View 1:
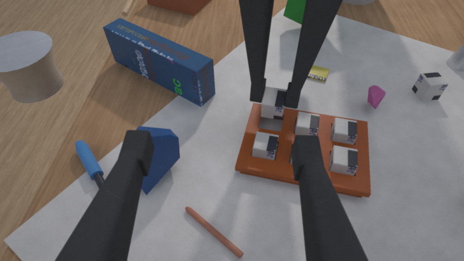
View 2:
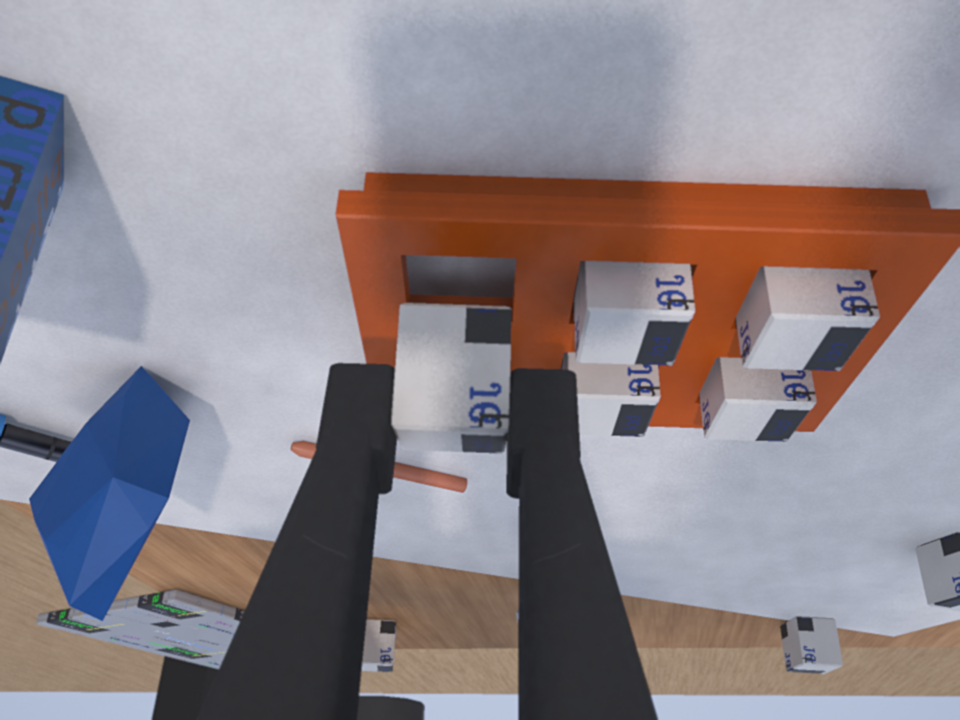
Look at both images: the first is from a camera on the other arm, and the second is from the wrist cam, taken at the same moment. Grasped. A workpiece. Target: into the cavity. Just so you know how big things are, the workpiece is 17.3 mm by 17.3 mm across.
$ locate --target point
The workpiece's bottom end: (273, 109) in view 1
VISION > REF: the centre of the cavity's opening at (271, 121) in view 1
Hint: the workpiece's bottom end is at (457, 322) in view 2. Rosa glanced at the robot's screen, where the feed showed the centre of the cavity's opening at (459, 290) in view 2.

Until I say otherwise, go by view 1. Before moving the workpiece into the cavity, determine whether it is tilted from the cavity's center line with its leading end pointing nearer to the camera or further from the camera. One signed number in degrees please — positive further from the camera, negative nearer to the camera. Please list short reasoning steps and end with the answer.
Leading end at (273, 109)
20 mm back along its center line: (274, 96)
If it were straight, that would be at (275, 92)
The difference has a component of 4.0 px nearer to the camera
At about 0.87 px/mm, that's 4.0 / 0.87 = 4.6 mm
Its back end leans asin(4.6 / 20) = 13° that way, so its leading end points further from the camera
So: 13
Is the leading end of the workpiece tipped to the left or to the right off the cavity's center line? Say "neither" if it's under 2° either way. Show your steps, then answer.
Leading end at (273, 109)
20 mm back along its center line: (274, 96)
If it were straight, that would be at (275, 92)
The difference has a component of 0.5 px to the left
At about 1.29 px/mm, that's 0.5 / 1.29 = 0.4 mm
Its back end leans asin(0.4 / 20) = 1° that way, so its leading end points to the right
So: neither
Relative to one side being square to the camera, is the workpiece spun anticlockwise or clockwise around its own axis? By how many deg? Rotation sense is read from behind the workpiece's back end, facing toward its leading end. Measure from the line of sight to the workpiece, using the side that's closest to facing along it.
5° clockwise
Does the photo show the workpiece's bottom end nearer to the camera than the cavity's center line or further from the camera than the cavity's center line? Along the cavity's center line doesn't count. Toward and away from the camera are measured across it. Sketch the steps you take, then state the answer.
View 1: leading end at (273, 109), cavity at (271, 121)
View 2: leading end at (457, 322), cavity at (459, 290)
Let g be the gap along the axis, d the offset away from view 1's camera, and s the offset to the right in view 1
s ≈ 0.4 mm
In view 1 it looks 9.6 mm out along the axis: 0.68 g + 0.74 d = 9.6
In view 2 it looks 5.2 mm out along the axis: 0.82 g - 0.56 d - 0.06 s = 5.2
Solving: g = 9.4 mm, d = 4.4 mm
So: Further
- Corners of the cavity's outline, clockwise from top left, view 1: (262, 111), (284, 115), (280, 131), (257, 127)
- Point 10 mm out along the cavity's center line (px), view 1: (272, 113)
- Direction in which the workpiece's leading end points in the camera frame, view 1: [0.07, 0.46, 0.88]
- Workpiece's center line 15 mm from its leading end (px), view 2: (452, 410)
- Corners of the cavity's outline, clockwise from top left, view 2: (400, 254), (517, 258), (512, 321), (407, 318)
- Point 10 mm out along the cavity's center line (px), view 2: (457, 339)
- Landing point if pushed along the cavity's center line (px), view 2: (459, 275)
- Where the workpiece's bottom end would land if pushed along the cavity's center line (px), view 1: (272, 117)
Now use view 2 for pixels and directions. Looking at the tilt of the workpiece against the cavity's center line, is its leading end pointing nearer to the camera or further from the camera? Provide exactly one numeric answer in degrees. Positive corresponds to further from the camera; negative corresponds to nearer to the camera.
-13
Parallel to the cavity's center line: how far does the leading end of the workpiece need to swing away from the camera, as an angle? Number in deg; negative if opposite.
13
